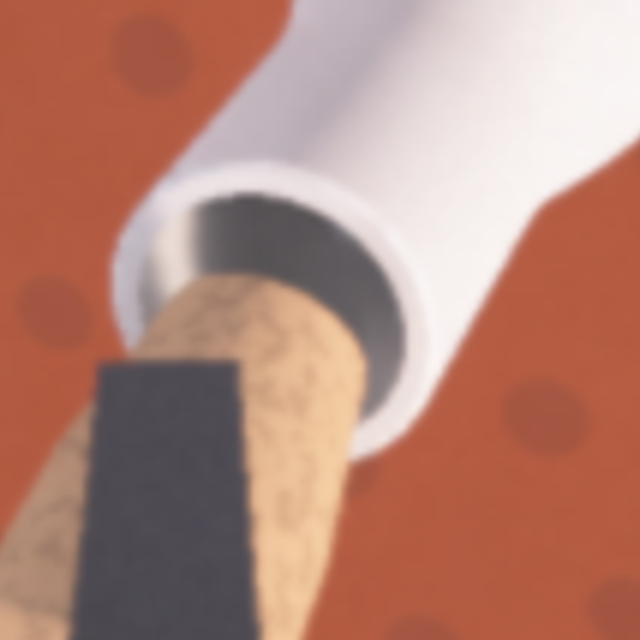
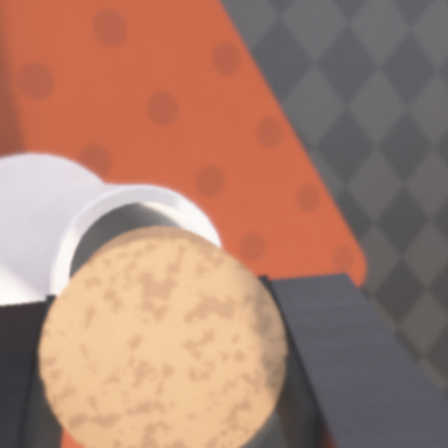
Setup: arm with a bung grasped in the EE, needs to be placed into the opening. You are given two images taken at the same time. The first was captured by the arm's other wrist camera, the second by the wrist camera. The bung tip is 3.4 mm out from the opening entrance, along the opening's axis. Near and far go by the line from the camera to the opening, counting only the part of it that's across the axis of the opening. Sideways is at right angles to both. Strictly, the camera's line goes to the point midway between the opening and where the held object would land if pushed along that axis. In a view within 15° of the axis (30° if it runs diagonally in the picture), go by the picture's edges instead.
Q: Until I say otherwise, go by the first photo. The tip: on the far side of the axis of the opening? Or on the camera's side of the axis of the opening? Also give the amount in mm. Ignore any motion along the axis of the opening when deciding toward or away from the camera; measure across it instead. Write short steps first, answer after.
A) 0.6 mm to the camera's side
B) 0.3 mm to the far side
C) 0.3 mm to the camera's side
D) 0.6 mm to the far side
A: The first photo: tip at (265, 346), opening at (270, 320)
The second photo: tip at (158, 290), opening at (144, 279)
Let g be the gap along the axis, d the offset away from the first photo's camera, and s the offset to the right in the first photo
s ≈ 0.6 mm
In the first photo it looks 1.5 mm out along the axis: 0.58 g + 0.82 d = 1.5
In the second photo it looks 1.9 mm out along the axis: 0.37 g - 0.93 d + 0.09 s = 1.9
Solving: g = 3.5 mm, d = -0.6 mm
Final answer: A

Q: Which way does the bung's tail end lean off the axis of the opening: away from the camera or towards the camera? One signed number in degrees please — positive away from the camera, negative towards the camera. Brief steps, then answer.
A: If it were straight, the bung would be seen about 36° from end-on
It's seen about 55° from end-on
Its tail end leans 55 - 36 = 19° away from the camera, so its tip points towards the camera
Final answer: 19
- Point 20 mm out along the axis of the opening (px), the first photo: (148, 495)
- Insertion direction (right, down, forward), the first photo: [0.34, -0.42, 0.84]
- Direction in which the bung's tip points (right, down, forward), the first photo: [0.35, -0.70, 0.62]
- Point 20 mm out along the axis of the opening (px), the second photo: (224, 310)
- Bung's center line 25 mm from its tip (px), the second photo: (165, 360)
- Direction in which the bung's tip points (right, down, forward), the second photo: [-0.09, -0.23, 0.97]
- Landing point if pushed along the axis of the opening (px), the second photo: (147, 286)
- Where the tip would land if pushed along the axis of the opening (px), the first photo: (283, 318)
